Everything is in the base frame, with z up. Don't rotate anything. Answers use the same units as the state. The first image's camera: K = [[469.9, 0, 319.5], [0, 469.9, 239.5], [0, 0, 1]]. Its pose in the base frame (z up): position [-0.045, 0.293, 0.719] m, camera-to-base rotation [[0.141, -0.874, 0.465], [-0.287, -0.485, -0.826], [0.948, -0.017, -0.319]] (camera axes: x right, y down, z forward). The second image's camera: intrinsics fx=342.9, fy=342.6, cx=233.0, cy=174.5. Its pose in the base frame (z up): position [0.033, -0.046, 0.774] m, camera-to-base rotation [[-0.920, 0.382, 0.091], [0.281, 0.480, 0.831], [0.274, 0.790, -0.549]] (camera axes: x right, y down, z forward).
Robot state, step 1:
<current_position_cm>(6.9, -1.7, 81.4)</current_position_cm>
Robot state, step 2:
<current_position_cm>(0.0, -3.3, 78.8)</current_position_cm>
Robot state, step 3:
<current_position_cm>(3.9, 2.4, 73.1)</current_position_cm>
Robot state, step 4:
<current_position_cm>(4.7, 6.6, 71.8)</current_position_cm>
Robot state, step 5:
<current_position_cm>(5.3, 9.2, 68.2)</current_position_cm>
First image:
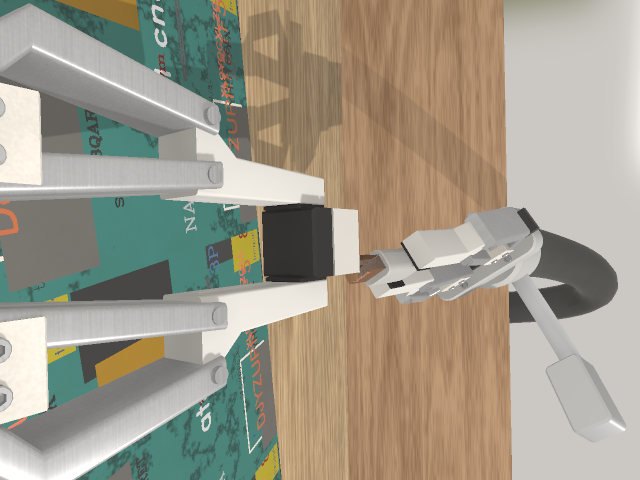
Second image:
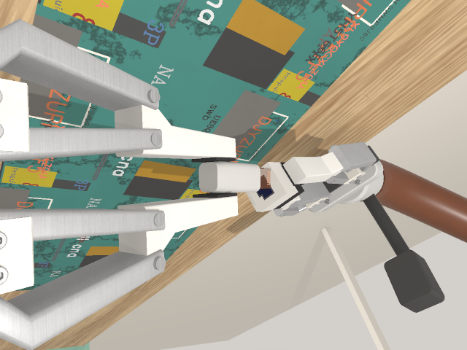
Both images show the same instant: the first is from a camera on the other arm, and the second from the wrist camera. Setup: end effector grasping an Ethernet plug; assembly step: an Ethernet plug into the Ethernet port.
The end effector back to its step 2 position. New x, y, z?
(0.0, -3.3, 78.8)
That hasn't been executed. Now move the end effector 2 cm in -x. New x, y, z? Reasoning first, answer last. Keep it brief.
Now at (5.3, 9.2, 68.2)
Move by (-2.0, 0.0, 0.0)
x: 5.3 - 2.0 = 3.3
y: 9.2 + 0.0 = 9.2
z: 68.2 + 0.0 = 68.2
Answer: (3.3, 9.2, 68.2)
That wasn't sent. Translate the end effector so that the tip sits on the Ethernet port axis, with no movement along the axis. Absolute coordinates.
(6.3, 9.8, 68.1)
